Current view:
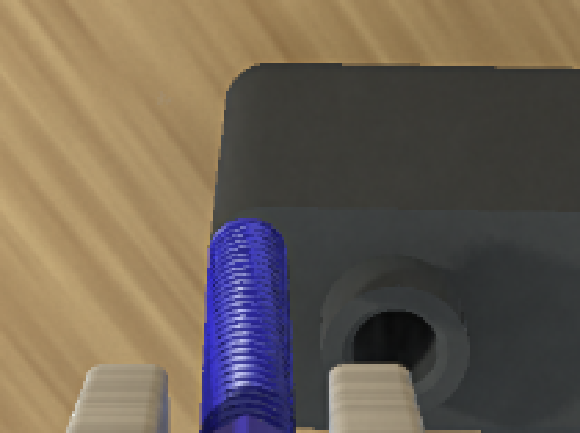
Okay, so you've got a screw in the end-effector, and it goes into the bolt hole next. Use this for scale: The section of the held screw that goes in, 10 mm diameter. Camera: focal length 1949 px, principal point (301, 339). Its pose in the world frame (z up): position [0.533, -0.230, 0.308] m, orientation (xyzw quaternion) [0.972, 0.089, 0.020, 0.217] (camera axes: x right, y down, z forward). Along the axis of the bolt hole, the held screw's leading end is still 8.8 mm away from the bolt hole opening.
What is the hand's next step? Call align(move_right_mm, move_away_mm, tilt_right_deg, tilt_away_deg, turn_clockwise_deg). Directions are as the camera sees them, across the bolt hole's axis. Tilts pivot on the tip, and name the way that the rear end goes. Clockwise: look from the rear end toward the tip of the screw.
align(18.6, 18.7, -1, -1, 0)

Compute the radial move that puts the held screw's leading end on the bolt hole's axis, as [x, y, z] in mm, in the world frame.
[22.1, -14.4, 0.0]

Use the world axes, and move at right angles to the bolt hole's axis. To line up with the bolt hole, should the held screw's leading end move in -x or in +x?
+x

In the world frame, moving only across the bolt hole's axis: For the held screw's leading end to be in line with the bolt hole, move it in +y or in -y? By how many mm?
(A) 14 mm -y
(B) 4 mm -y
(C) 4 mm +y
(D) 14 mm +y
A

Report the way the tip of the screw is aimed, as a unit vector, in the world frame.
[-0.03, 0.01, -1.00]

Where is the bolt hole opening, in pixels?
(395, 353)

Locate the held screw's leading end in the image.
(248, 252)

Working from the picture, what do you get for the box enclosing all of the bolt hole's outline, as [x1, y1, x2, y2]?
[352, 314, 439, 392]

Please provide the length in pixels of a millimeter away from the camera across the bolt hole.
6.8

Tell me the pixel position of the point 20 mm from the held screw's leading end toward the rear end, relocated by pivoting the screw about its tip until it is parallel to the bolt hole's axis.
(243, 319)

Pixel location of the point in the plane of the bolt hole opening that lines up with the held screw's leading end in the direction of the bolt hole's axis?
(249, 226)

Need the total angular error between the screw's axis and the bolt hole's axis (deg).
2
